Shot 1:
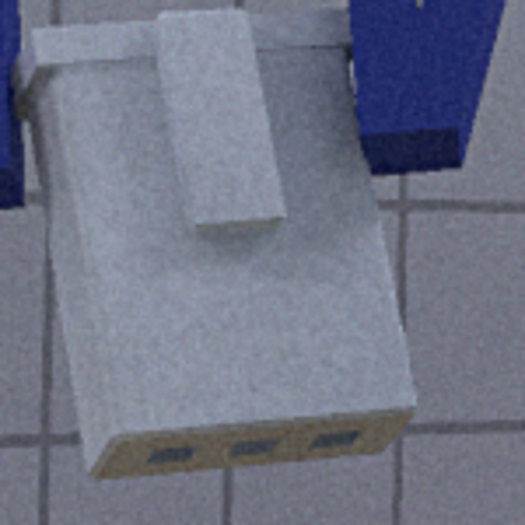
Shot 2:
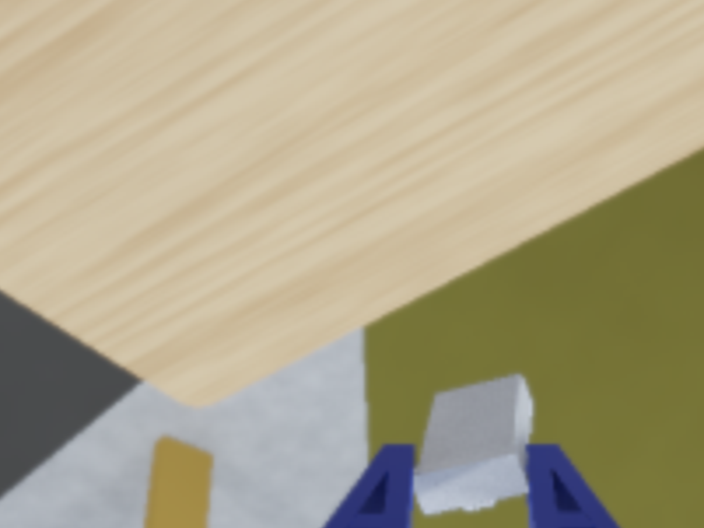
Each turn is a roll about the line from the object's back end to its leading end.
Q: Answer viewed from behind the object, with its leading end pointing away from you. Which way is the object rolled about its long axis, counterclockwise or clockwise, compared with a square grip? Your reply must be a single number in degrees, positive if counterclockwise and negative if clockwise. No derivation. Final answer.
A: 19.3

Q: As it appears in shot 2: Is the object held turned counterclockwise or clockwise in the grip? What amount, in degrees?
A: Counterclockwise, 19.3°

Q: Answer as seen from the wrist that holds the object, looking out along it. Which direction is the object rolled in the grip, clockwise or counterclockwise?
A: Counterclockwise
